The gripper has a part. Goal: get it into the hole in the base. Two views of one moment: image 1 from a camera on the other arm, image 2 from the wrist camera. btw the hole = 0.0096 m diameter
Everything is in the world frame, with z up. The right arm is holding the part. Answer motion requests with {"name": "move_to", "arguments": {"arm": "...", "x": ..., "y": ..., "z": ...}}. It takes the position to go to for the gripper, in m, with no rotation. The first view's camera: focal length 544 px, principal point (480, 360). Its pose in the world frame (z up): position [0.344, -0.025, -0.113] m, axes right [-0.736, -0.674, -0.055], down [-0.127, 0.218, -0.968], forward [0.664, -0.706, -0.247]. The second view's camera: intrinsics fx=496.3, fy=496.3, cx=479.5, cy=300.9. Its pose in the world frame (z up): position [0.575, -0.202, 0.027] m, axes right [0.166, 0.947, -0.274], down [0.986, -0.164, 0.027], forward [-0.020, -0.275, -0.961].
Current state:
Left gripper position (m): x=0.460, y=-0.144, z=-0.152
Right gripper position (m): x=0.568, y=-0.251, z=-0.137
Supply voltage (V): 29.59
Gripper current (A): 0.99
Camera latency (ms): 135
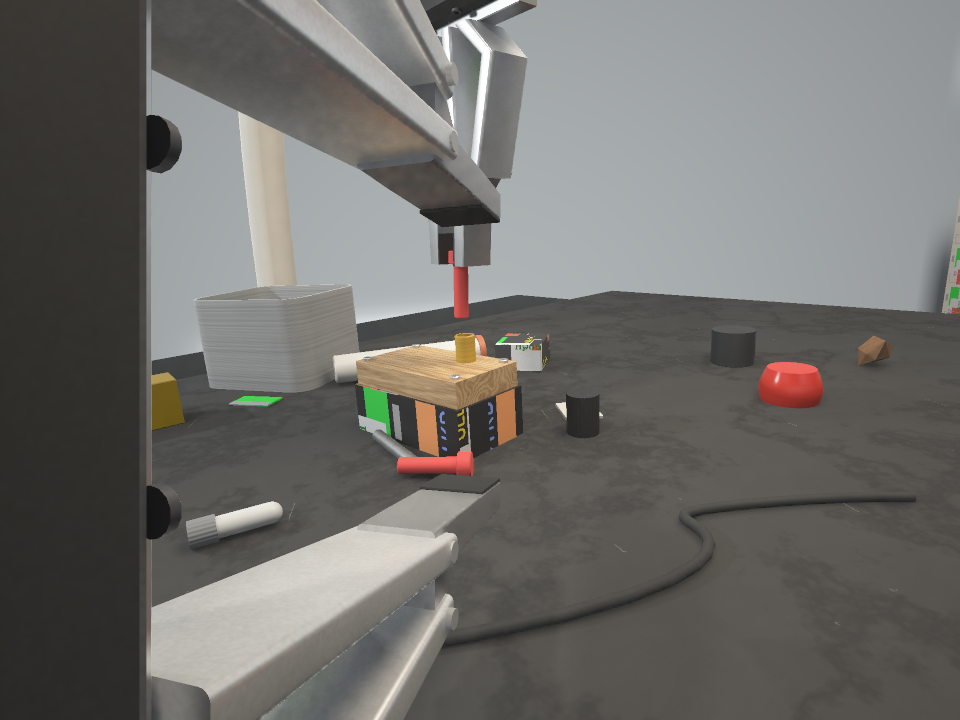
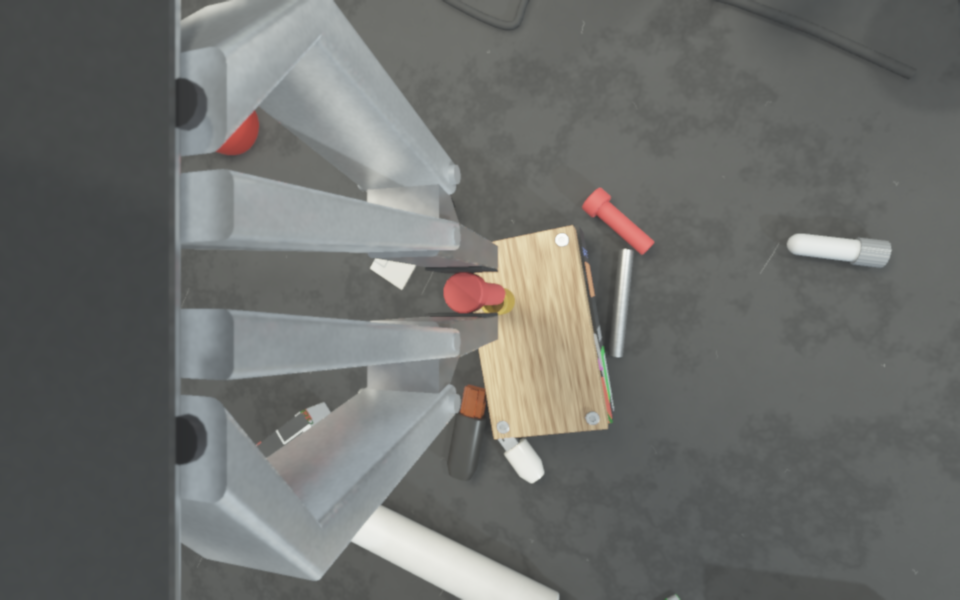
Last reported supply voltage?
29.59 V
